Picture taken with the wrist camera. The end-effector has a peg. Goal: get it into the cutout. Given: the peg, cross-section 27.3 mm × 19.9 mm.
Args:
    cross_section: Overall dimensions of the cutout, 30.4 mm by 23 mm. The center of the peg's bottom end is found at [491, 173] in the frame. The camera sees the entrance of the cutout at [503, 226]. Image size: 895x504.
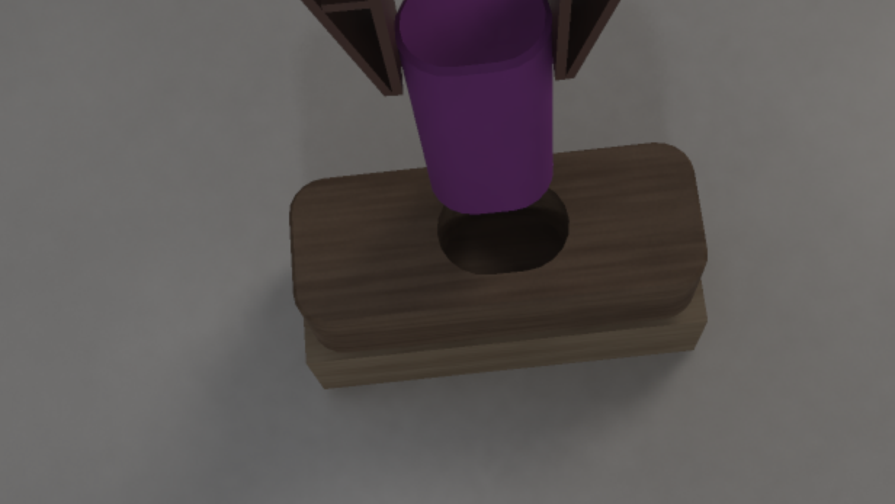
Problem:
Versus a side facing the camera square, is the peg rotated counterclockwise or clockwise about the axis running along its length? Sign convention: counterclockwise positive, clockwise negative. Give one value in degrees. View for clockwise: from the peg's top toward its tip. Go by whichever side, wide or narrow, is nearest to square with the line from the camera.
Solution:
-2
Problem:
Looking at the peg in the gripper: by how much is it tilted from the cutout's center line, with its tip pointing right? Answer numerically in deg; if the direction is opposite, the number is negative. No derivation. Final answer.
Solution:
1
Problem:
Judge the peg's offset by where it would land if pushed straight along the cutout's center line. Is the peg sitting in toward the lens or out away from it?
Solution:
out
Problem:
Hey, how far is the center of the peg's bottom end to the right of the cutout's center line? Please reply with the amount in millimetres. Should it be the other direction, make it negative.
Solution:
-1.8
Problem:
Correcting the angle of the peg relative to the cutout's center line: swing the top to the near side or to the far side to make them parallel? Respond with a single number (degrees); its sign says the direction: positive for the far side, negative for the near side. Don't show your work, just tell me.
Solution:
-1
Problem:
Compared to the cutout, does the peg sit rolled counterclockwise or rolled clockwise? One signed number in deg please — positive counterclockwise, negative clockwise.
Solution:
-1
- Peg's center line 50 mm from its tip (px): [474, 36]
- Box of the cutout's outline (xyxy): [437, 179, 569, 274]
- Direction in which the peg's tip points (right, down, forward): [0.06, 0.27, 0.96]
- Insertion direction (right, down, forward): [0.04, 0.26, 0.97]
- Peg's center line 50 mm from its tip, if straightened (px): [480, 39]
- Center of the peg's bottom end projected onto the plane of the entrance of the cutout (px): [493, 197]
